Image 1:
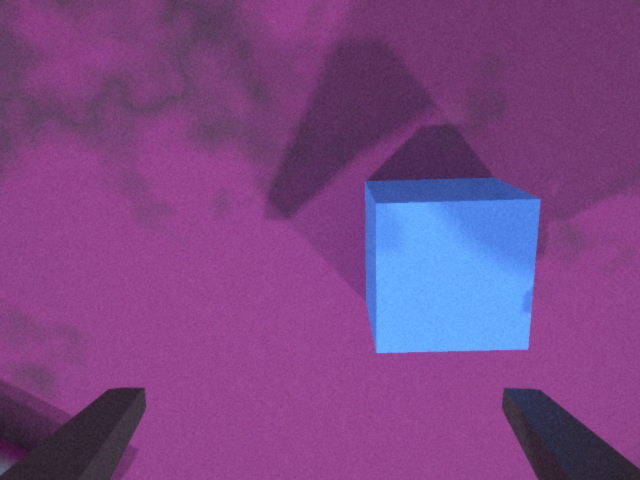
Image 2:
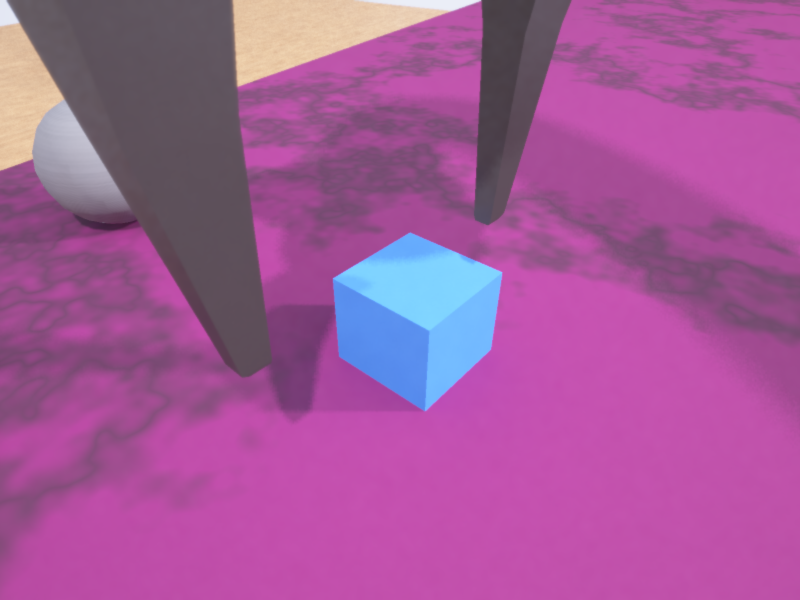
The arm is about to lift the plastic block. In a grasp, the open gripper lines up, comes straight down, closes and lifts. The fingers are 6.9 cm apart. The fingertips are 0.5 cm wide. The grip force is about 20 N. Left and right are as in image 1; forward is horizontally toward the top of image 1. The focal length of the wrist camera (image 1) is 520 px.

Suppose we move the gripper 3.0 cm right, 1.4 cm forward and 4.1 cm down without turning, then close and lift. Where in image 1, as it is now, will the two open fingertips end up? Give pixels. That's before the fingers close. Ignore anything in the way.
(305, 262) and (568, 262)

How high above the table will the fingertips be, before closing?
1.1 cm

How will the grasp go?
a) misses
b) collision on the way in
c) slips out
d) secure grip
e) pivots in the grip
d
